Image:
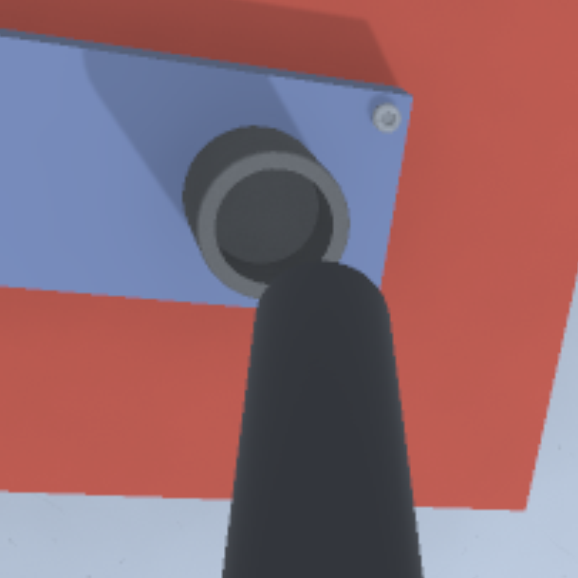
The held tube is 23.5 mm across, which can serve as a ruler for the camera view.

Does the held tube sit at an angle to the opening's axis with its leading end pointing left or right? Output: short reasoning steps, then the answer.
Leading end at (322, 325)
50 mm back along its center line: (323, 457)
If it were straight, that would be at (394, 441)
The difference has a component of 71.1 px left
At about 7.06 px/mm, that's 71.1 / 7.06 = 10.1 mm
Its rear end leans asin(10.1 / 50) = 12° that way, so its leading end points right
So: right
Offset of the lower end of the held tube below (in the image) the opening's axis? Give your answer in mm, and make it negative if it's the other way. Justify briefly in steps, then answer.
Leading end at (322, 325), opening at (274, 227)
Gap along the axis ≈ 50.1 mm
Pushed straight in, it lands at (273, 245)
Its miss has a component of 18.3 px down in the image
Scale that way ≈ 4.69 px/mm
Offset = 18.3 / 4.69 = 3.9 mm
So: 3.9
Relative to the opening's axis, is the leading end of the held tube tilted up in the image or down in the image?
up
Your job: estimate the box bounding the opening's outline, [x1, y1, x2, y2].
[214, 168, 333, 284]
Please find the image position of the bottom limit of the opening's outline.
(277, 284)
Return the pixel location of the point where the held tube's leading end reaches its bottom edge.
(325, 386)
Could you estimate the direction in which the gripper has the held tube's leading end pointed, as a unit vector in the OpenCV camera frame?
[-0.09, -0.40, 0.91]
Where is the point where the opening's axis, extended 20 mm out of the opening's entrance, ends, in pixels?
(292, 254)
